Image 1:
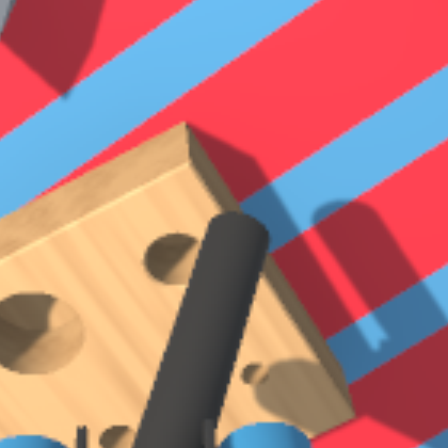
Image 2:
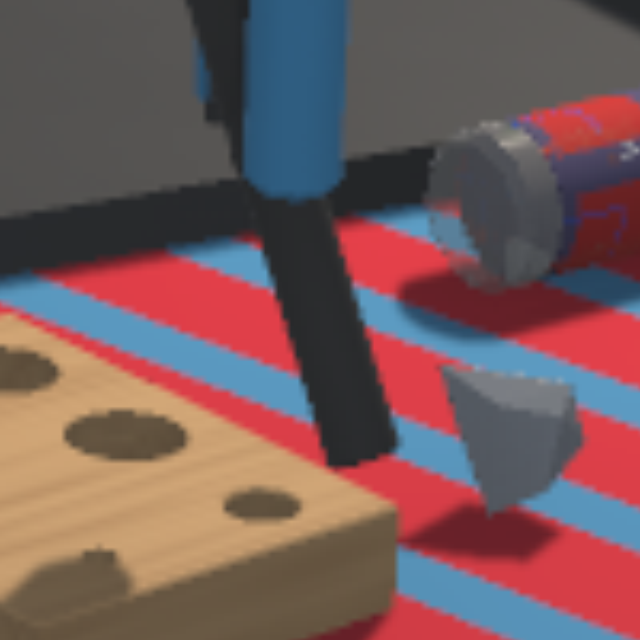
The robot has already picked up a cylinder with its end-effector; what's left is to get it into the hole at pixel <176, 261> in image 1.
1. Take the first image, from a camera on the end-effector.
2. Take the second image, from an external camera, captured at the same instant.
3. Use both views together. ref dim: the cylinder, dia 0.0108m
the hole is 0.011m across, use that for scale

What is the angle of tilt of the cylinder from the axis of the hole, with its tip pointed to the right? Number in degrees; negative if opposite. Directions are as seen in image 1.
19
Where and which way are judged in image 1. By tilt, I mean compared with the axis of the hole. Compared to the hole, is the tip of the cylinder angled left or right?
Right.
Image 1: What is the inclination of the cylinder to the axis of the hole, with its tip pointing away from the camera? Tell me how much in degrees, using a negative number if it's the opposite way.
-15
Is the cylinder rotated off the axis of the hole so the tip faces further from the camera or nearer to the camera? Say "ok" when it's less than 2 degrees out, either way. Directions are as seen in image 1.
nearer
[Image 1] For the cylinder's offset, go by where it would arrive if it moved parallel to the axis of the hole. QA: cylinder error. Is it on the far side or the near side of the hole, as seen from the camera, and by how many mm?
Near side, 11.2 mm
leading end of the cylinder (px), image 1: (239, 232)
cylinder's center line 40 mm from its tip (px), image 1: (176, 433)
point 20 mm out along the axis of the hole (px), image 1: (182, 327)
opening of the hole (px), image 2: (261, 504)
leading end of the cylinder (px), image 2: (364, 458)
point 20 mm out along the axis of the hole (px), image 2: (266, 372)
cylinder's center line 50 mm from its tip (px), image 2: (258, 104)
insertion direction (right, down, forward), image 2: [-0.06, 0.81, 0.58]
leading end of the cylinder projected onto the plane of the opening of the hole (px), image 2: (361, 529)
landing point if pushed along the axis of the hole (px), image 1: (233, 199)
